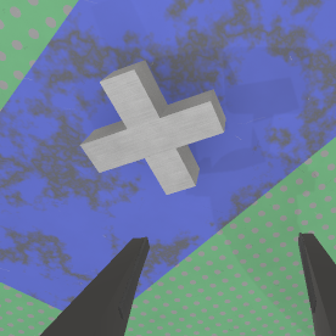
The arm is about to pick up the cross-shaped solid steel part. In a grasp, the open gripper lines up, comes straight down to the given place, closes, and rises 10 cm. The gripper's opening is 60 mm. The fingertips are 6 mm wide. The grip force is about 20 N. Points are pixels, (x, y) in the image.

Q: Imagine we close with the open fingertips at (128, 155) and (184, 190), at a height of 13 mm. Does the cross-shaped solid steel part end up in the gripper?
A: No.
